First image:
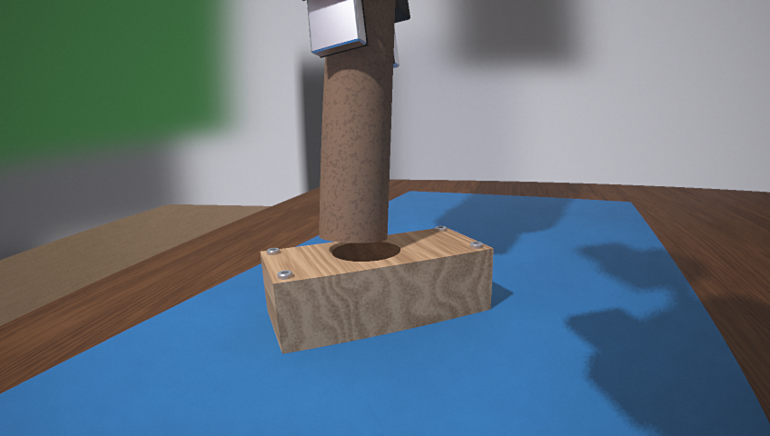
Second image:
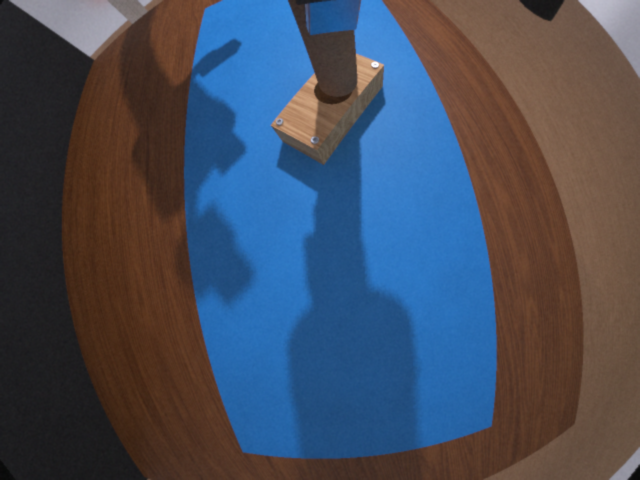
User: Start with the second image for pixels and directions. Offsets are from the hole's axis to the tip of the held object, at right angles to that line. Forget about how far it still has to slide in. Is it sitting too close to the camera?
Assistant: No

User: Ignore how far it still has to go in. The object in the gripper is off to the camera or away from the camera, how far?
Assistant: Away from the camera, 2.7 mm.

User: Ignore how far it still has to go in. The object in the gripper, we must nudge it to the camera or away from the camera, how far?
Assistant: To the camera, 2.7 mm.

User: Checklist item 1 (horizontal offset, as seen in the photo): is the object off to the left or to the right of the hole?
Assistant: Right

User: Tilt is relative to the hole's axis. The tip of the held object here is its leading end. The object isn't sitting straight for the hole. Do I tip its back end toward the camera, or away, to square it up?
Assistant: Away
